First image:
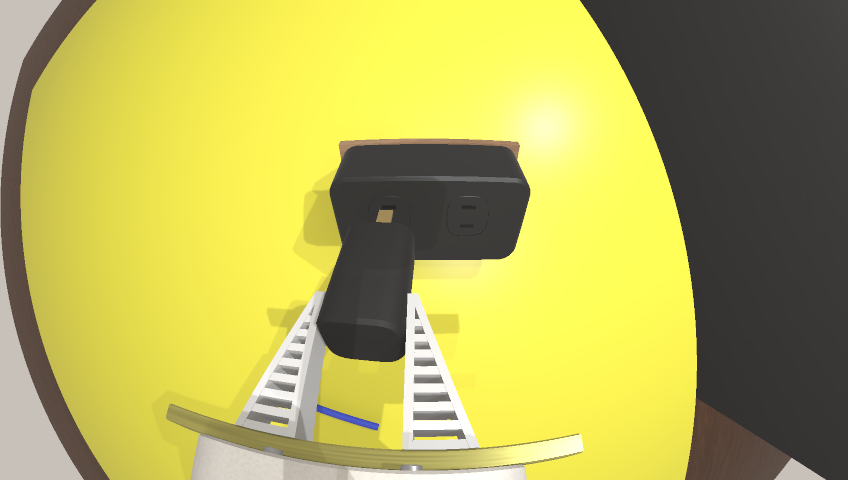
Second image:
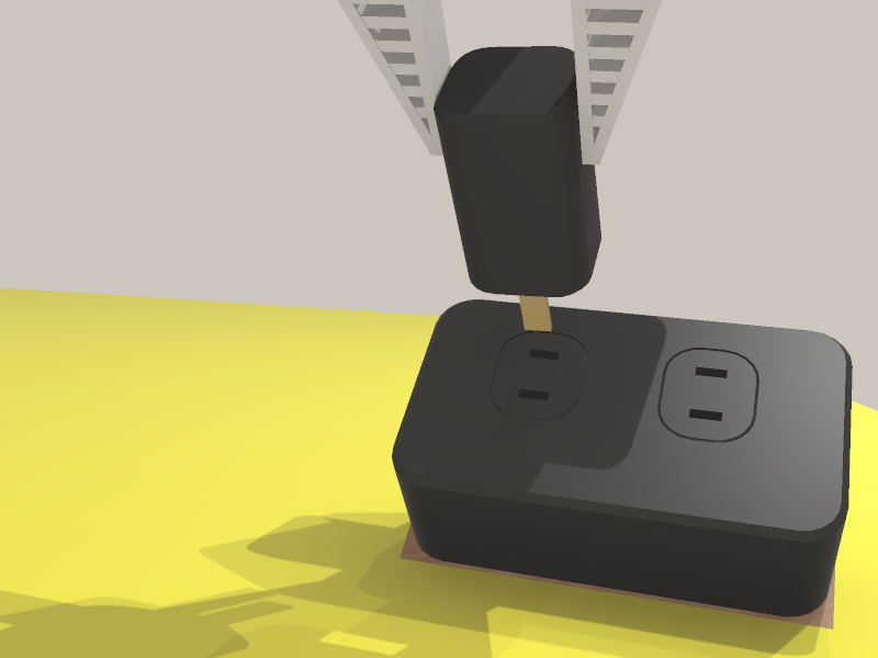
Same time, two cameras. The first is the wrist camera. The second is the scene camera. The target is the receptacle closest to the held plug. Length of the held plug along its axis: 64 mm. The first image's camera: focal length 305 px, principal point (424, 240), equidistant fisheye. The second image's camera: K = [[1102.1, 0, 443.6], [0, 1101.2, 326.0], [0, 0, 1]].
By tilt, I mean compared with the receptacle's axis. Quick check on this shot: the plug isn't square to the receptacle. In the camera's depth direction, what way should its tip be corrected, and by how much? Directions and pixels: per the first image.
Toward the camera, 3°
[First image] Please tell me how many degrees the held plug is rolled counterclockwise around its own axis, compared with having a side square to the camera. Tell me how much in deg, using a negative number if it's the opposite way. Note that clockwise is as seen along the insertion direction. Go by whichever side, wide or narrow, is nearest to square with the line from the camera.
+15
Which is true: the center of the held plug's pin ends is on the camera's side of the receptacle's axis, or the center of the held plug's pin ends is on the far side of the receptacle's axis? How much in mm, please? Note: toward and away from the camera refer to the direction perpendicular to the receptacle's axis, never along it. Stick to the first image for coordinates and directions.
camera's side, 8.7 mm
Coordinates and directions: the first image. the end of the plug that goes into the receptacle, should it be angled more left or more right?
left
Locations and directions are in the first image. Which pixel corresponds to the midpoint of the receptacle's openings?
(389, 217)
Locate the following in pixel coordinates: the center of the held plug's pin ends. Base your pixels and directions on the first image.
(387, 221)
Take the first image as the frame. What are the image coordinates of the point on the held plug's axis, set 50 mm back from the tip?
(368, 309)
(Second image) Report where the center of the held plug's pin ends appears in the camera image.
(544, 310)
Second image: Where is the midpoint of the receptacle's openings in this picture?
(538, 374)
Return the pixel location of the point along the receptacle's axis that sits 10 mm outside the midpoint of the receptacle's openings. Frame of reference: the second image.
(535, 347)
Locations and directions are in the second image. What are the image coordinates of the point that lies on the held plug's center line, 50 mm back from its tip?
(517, 137)
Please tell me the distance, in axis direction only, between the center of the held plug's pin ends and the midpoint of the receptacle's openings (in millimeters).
13.5 mm
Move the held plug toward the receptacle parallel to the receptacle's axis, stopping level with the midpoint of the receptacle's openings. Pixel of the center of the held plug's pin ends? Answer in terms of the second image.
(547, 347)
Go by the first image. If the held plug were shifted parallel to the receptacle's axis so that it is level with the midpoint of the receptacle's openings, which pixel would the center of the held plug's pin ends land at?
(389, 203)
